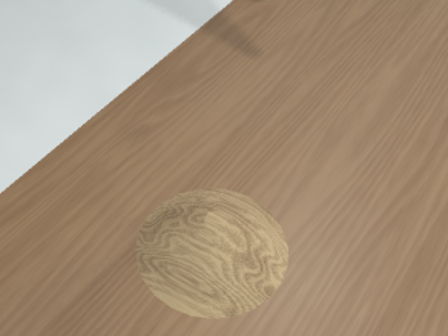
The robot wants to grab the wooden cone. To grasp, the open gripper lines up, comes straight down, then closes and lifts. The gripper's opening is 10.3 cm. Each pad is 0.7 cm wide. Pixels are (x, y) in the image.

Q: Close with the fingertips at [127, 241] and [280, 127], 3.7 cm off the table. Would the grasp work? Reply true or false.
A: false
